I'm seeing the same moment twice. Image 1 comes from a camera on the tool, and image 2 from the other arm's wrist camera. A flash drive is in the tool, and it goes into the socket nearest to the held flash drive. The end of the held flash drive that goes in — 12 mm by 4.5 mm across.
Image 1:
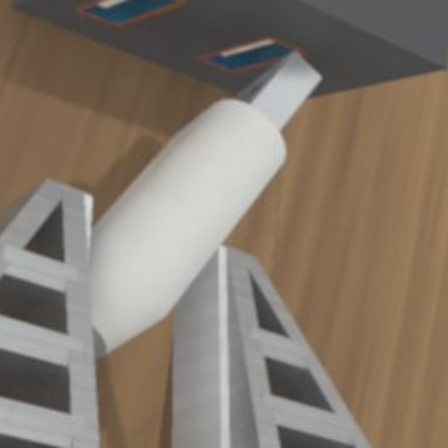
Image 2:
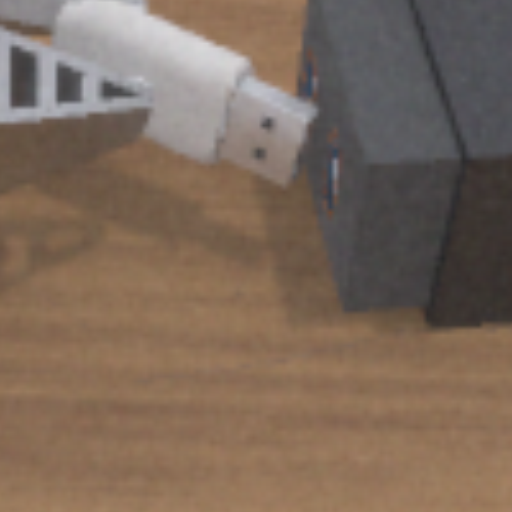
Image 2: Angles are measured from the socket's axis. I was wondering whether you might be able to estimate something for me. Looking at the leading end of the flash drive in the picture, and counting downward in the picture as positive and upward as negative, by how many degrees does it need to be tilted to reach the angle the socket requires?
-28°
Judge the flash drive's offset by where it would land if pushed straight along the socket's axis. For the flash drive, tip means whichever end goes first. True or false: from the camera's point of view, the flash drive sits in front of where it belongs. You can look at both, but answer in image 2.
True
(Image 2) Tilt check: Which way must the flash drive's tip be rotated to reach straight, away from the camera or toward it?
The tip must be rotated 24° away from the camera.
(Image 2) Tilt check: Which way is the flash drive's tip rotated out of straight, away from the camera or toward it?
The tip is rotated 24° toward the camera.
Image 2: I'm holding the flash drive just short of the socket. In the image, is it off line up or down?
up
